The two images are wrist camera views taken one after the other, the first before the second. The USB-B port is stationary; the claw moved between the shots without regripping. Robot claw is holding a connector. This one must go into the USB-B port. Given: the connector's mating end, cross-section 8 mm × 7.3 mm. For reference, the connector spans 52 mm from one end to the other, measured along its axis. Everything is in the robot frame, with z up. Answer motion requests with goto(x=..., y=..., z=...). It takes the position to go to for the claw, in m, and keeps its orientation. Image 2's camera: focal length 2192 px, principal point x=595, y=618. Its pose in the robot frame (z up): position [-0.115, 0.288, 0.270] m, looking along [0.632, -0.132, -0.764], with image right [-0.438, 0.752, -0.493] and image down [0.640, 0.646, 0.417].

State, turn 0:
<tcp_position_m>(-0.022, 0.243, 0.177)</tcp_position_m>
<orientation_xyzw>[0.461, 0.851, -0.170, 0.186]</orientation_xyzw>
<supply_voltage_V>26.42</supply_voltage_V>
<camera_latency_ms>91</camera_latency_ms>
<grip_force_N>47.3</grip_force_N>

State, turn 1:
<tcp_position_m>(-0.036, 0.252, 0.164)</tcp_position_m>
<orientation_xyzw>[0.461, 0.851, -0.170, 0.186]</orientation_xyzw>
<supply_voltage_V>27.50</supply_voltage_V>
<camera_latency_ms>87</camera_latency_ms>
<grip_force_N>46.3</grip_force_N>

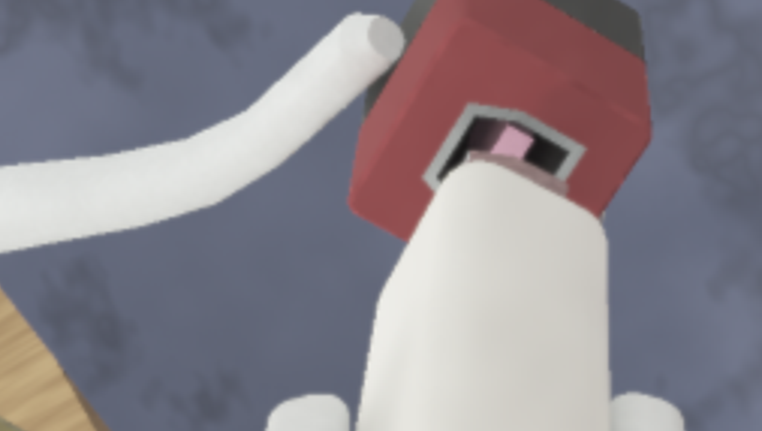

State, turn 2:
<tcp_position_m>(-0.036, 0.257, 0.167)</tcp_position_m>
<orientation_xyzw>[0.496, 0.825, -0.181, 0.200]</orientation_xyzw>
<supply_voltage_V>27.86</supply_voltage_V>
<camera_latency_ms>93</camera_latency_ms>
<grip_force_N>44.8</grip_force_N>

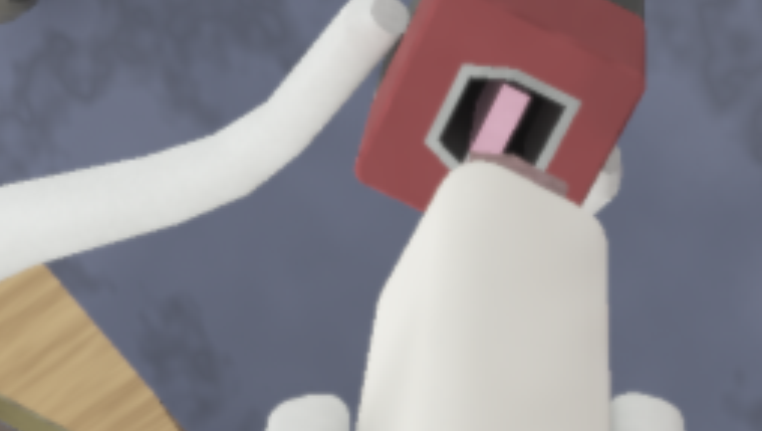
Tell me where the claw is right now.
(-0.036, 0.257, 0.167)
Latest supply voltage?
27.86 V
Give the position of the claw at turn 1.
(-0.036, 0.252, 0.164)
